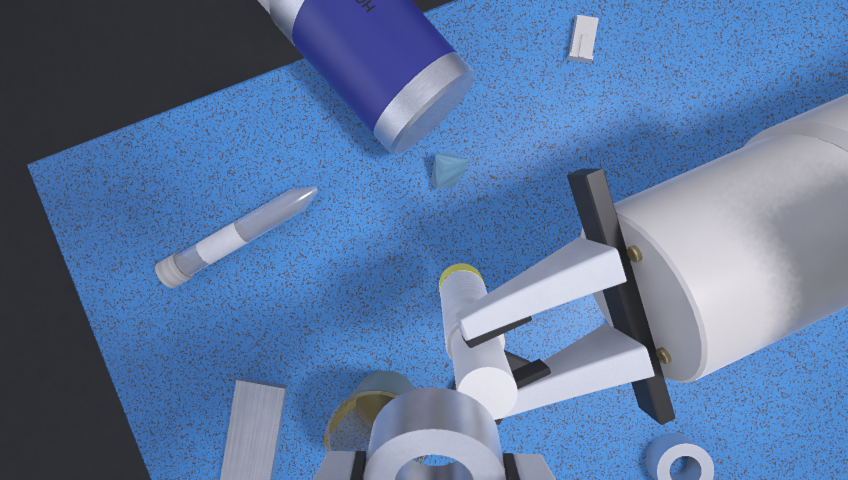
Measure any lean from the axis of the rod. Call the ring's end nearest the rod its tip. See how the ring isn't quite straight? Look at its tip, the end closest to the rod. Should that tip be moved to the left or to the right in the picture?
Left
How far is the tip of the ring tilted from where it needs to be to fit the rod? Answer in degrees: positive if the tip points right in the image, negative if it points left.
+2°
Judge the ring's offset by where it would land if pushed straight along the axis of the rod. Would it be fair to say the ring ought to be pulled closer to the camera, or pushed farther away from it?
pulled
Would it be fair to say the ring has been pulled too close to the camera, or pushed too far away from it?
pushed
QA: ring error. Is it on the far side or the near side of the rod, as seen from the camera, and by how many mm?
Far side, 5.6 mm
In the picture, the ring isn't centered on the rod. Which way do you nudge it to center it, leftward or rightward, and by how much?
Rightward, 15.2 mm
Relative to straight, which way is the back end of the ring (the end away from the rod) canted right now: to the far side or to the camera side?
Far side
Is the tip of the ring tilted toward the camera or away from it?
toward
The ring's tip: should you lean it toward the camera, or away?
away
